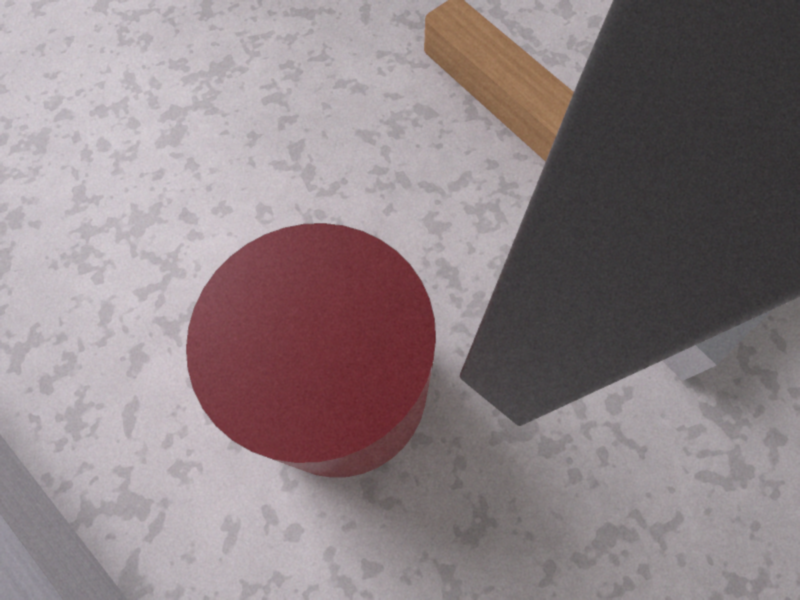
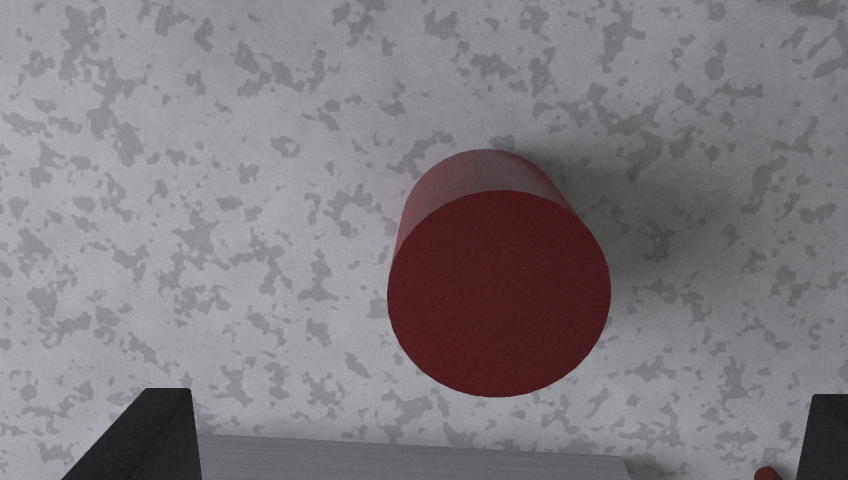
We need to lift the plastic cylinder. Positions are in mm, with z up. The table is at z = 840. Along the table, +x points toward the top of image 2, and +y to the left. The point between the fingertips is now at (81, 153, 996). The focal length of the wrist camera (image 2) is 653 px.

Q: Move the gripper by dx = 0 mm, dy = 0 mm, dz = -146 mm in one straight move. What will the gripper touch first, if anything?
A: Nothing

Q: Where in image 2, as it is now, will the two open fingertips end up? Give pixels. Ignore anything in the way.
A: (331, 219) and (599, 220)

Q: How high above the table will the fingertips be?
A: 10 mm

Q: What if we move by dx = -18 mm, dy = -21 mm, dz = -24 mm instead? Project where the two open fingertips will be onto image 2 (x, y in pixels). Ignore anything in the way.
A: (344, 450) and (826, 456)

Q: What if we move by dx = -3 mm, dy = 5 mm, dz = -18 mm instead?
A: (205, 405) and (721, 410)

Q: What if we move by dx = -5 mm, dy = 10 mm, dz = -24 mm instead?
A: (193, 397) and (686, 401)

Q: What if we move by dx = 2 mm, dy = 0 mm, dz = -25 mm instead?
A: (241, 369) and (741, 373)
